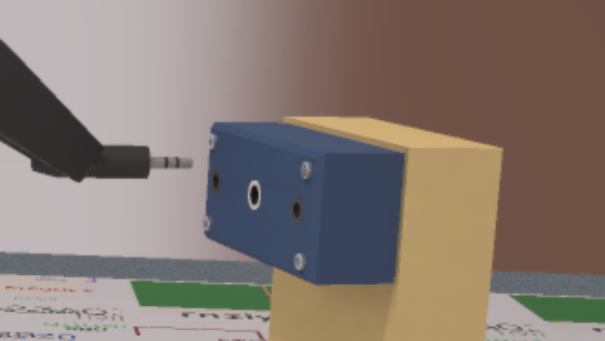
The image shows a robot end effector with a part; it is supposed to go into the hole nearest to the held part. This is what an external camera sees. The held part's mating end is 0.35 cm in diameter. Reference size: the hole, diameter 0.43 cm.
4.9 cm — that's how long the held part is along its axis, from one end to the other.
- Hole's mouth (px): (215, 181)
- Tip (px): (191, 163)
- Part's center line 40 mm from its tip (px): (61, 160)
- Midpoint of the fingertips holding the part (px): (81, 162)
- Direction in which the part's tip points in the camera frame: [0.98, 0.00, 0.21]
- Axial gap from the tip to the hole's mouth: 6.9 mm
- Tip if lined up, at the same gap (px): (194, 181)
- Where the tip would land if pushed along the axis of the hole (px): (212, 163)
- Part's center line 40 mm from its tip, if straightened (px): (66, 162)
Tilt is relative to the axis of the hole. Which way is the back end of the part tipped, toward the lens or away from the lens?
Away from the lens
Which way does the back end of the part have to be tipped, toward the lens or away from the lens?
Toward the lens
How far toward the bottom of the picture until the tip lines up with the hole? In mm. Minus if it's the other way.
5.4
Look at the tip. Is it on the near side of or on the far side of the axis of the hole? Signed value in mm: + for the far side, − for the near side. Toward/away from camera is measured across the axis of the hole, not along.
2.7
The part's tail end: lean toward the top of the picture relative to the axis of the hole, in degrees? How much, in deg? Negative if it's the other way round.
1
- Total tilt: 7°
